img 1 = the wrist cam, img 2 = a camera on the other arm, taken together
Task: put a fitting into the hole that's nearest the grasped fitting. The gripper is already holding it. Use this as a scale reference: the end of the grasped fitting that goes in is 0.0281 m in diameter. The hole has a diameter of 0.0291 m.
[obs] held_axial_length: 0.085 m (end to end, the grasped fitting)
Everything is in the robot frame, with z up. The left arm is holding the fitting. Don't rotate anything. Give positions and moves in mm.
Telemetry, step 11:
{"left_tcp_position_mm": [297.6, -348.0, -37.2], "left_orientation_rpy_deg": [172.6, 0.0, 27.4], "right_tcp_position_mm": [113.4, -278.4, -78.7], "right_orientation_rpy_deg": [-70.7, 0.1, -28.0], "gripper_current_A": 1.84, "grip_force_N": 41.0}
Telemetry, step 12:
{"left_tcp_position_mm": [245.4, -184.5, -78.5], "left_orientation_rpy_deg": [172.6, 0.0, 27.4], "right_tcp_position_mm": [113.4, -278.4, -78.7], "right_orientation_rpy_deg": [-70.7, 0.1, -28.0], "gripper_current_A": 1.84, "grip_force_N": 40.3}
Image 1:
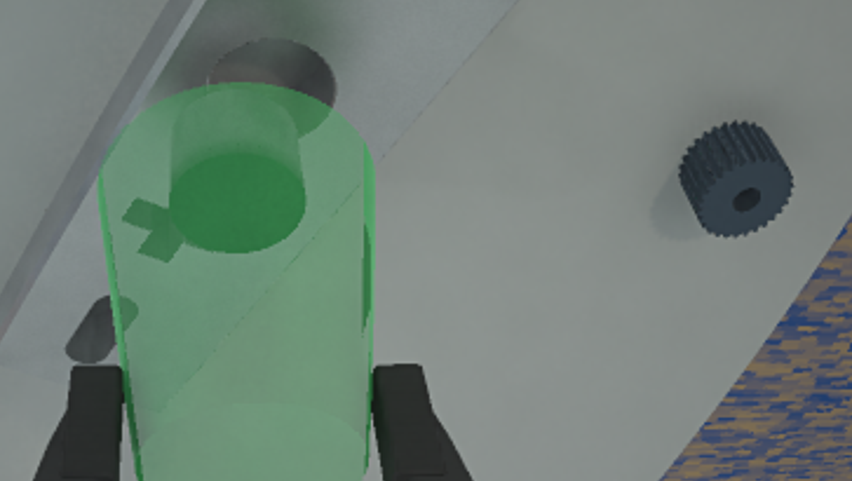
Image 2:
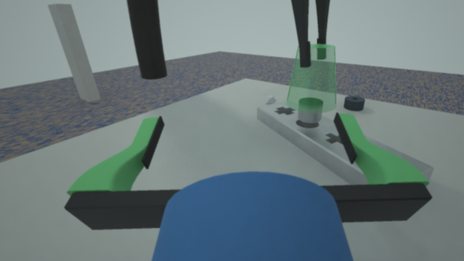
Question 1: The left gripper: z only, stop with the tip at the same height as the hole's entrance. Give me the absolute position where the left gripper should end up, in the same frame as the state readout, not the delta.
[245.4, -184.5, -89.2]
